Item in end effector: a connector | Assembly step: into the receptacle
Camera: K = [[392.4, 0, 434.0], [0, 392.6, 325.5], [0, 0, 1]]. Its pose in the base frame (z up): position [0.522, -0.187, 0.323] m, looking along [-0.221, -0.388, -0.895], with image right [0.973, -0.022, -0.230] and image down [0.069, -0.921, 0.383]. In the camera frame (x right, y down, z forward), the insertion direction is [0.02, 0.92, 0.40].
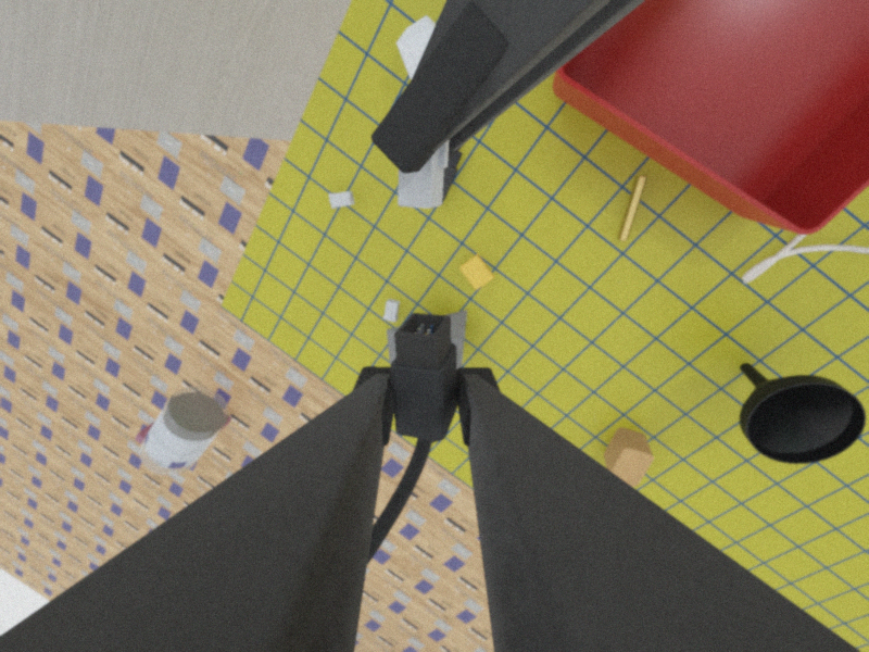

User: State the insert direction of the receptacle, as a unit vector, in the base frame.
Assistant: [0.00, -1.00, -0.01]
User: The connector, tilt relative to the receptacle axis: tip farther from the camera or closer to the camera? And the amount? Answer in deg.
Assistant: Closer, 2°
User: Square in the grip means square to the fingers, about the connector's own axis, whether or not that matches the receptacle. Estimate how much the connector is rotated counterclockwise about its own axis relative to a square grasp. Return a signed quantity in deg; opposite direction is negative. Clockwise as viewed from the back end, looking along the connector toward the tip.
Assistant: 0
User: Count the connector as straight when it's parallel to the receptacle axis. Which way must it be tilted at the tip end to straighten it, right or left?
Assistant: right
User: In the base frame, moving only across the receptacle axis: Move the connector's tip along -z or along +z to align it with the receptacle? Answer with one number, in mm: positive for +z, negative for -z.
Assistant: +2.6
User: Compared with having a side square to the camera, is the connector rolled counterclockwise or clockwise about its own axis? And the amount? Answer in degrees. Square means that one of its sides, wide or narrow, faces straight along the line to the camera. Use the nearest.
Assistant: Clockwise, 16°
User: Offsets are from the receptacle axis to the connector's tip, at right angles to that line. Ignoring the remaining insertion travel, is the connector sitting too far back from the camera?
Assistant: Yes.
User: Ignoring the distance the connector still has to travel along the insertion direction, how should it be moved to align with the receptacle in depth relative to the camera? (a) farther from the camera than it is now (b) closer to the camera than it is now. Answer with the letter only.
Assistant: b
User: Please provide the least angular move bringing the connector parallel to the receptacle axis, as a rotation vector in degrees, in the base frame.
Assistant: [3, 0, 4]
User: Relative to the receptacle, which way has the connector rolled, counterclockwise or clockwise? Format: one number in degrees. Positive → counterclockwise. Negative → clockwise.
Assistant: +2
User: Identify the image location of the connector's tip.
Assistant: (420, 205)
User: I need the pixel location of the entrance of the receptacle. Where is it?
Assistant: (423, 323)
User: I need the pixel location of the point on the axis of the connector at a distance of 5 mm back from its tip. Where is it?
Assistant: (421, 181)
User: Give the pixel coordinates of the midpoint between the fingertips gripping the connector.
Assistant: (412, 155)
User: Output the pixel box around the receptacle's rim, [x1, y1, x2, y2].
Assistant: [399, 314, 445, 334]
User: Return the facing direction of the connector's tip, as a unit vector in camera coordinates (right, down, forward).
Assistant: [-0.05, 0.93, 0.36]
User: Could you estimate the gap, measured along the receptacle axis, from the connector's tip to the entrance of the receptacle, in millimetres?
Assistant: 27.4 mm
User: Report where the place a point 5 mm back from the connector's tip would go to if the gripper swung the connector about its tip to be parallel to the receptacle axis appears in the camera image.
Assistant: (420, 181)
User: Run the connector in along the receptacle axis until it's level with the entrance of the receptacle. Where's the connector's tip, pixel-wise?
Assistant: (425, 319)
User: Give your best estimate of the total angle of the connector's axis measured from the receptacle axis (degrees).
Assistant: 5°
